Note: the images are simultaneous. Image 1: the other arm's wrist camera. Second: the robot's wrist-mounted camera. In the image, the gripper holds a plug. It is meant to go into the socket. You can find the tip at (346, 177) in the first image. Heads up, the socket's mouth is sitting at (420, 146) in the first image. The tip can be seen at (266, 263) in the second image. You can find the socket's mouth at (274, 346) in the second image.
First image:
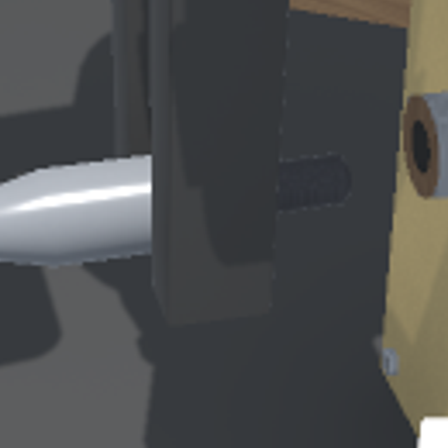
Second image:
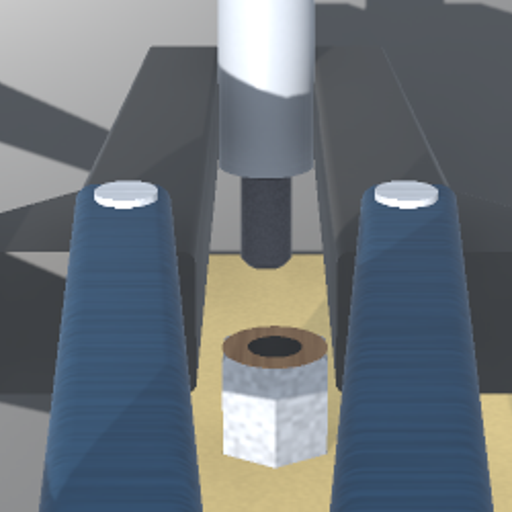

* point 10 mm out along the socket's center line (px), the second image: (275, 259)
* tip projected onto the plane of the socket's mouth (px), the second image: (266, 338)
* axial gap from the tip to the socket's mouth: 8.7 mm
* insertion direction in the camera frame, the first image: [0.94, -0.15, 0.29]
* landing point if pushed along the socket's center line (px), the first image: (422, 168)
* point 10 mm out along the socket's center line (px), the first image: (333, 157)
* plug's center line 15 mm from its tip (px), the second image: (266, 128)
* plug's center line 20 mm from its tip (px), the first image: (163, 202)
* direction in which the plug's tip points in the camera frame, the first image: [0.94, -0.16, 0.29]
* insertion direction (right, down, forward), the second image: [0.00, 0.97, 0.24]
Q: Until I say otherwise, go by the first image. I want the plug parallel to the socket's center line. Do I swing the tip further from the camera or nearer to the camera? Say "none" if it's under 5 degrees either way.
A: none
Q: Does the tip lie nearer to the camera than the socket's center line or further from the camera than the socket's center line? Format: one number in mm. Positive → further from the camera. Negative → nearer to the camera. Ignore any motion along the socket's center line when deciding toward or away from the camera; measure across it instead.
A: 0.4
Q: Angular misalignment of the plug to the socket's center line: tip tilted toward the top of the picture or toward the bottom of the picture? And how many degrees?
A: 0.7 degrees up
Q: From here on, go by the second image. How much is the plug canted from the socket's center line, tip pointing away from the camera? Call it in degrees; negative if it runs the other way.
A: -0.8
